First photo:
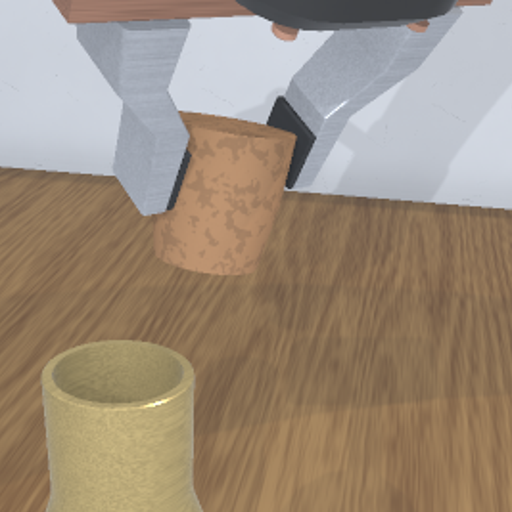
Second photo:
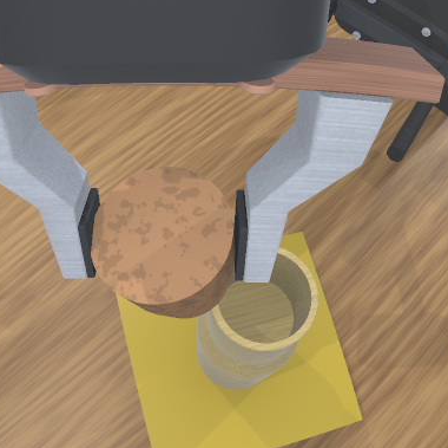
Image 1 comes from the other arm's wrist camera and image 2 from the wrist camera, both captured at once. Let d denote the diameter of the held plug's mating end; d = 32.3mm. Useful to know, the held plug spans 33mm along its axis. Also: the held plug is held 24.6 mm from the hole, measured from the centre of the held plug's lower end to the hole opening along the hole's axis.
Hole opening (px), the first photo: (118, 371)
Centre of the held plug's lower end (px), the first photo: (205, 259)
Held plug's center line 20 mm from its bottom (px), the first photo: (217, 179)
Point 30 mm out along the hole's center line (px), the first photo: (114, 258)
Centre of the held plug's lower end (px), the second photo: (185, 274)
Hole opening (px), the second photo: (265, 295)
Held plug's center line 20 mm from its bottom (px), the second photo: (170, 251)
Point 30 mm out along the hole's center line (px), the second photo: (279, 268)
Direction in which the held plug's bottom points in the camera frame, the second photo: [0.17, 0.32, 0.93]
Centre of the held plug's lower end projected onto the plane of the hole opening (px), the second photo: (187, 296)
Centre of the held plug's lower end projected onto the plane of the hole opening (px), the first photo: (204, 346)
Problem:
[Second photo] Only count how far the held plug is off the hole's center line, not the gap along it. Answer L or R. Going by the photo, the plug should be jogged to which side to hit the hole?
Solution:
R
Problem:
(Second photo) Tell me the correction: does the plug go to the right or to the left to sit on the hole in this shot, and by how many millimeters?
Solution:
To the right, 26.2 millimeters
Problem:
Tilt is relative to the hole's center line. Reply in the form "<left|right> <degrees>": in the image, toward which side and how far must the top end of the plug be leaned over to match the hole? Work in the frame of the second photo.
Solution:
right 9
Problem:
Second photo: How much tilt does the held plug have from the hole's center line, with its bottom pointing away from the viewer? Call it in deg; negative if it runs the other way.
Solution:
2
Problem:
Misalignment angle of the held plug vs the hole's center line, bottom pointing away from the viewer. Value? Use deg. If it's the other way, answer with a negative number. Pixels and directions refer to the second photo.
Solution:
2
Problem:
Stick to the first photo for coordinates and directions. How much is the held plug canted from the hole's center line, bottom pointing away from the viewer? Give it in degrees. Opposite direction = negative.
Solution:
-5
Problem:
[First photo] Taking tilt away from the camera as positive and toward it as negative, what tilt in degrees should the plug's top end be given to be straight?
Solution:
-5°
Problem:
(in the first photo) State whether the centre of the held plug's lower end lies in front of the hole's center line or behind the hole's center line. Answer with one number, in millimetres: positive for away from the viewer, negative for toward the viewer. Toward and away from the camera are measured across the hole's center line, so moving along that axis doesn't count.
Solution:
14.8
